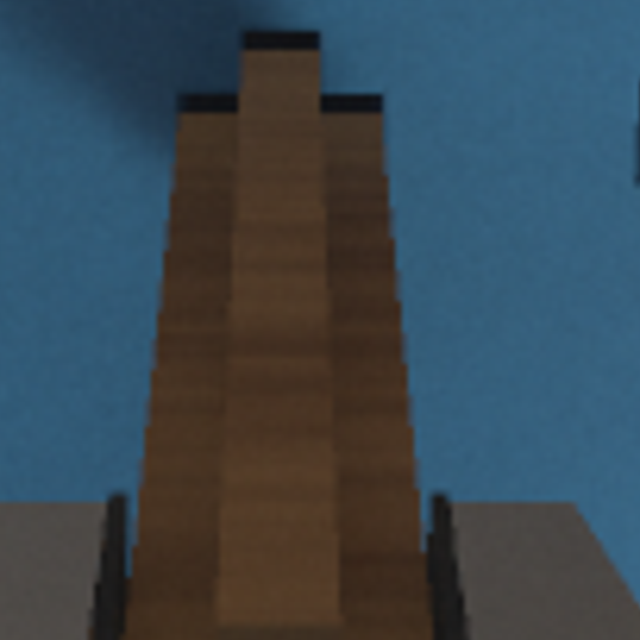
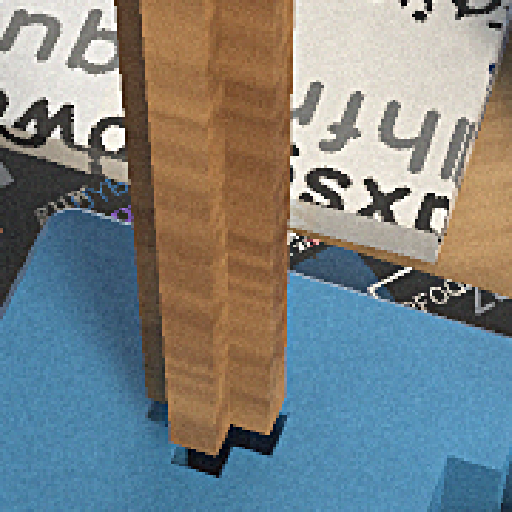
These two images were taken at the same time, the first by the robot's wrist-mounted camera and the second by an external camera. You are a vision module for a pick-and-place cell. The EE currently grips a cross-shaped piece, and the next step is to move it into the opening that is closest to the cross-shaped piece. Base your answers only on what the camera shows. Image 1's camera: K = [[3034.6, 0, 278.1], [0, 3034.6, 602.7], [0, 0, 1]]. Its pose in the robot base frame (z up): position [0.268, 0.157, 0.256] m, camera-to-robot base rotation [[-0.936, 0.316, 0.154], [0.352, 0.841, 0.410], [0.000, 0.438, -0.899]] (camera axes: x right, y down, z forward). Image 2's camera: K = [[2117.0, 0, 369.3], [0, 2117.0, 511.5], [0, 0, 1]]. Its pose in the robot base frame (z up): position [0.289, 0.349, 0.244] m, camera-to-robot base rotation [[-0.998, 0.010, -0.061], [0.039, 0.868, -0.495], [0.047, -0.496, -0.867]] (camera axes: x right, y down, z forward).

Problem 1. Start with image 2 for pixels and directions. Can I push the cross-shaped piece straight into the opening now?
Yes. It's lined up and straight, so push it straight in.
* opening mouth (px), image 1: (280, 131)
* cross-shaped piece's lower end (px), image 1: (280, 149)
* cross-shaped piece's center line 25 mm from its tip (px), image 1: (279, 265)
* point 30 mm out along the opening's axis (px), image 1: (280, 269)
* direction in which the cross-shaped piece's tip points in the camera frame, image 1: [0.00, -0.44, 0.90]
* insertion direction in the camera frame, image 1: [0.00, -0.44, 0.90]
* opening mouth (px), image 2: (217, 415)
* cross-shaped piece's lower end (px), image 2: (216, 397)
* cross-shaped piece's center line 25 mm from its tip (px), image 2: (212, 263)
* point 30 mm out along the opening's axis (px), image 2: (212, 257)
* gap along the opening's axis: 4 mm
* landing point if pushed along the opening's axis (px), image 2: (216, 416)
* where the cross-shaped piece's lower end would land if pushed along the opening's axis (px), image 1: (280, 132)
